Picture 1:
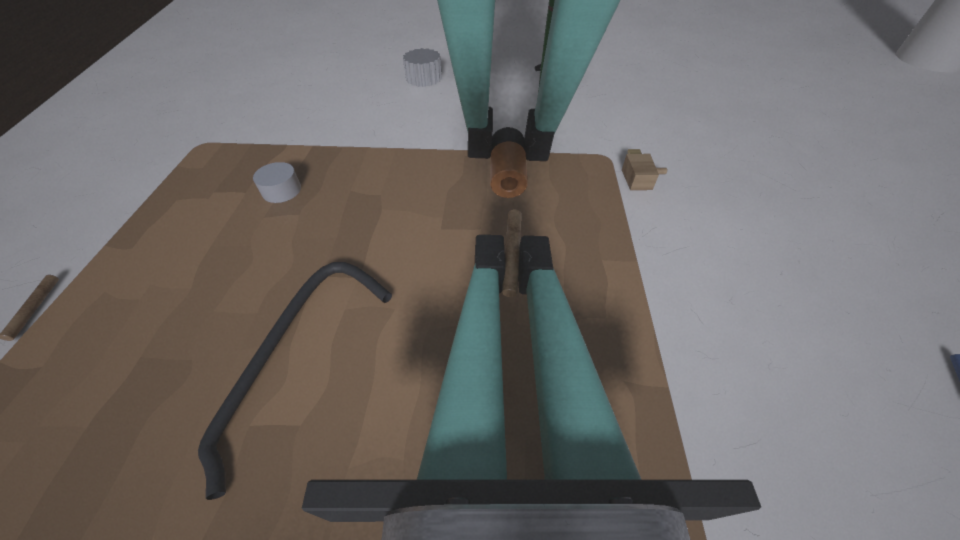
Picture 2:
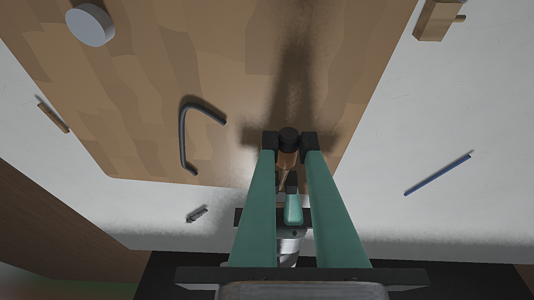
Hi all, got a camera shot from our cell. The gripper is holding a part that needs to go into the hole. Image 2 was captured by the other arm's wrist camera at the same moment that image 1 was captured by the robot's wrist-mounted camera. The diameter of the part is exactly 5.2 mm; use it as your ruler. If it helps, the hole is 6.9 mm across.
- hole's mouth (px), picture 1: (509, 184)
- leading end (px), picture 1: (514, 213)
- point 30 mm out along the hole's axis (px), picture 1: (511, 241)
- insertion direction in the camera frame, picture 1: [0.02, -0.80, 0.59]
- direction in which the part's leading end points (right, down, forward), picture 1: [0.10, -0.83, 0.54]
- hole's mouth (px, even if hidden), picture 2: (285, 161)
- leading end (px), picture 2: (286, 167)
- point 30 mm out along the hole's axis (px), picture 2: (282, 182)
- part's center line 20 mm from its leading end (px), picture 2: (282, 179)
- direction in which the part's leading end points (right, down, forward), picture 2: [0.10, -0.60, -0.80]
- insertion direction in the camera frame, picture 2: [0.02, -0.65, -0.76]
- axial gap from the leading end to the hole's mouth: 12.6 mm
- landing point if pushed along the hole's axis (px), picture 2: (288, 157)
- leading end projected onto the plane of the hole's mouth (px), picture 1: (513, 191)
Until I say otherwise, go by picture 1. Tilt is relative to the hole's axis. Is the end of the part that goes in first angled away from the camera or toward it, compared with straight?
toward
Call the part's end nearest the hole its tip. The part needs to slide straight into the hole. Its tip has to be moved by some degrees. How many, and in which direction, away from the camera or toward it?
2.9 degrees, away from the camera.
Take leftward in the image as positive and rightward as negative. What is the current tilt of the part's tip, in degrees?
-4.8°
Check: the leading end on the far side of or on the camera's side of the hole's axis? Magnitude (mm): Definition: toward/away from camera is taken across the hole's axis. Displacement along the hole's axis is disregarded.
3.7 mm to the far side
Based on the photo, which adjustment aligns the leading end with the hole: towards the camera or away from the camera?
towards
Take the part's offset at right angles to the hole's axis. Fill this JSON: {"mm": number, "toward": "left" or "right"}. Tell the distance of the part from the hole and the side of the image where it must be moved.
{"mm": 1.8, "toward": "left"}
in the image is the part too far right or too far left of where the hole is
too far right
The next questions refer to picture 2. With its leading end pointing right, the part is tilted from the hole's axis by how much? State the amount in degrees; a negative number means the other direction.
+4.9
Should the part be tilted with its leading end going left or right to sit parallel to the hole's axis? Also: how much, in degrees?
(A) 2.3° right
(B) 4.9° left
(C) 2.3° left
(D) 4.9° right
B
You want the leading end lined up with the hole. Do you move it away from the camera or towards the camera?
towards
